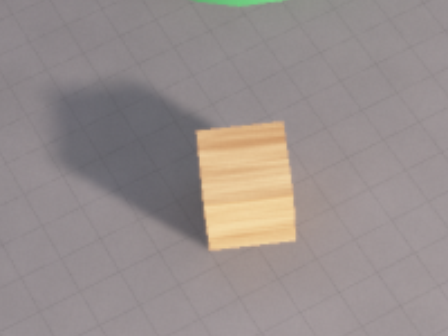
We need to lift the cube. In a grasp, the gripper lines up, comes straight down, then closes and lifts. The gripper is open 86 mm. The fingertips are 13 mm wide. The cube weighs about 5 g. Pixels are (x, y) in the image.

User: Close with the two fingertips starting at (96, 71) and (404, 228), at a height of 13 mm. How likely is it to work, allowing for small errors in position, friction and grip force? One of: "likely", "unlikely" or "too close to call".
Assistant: too close to call
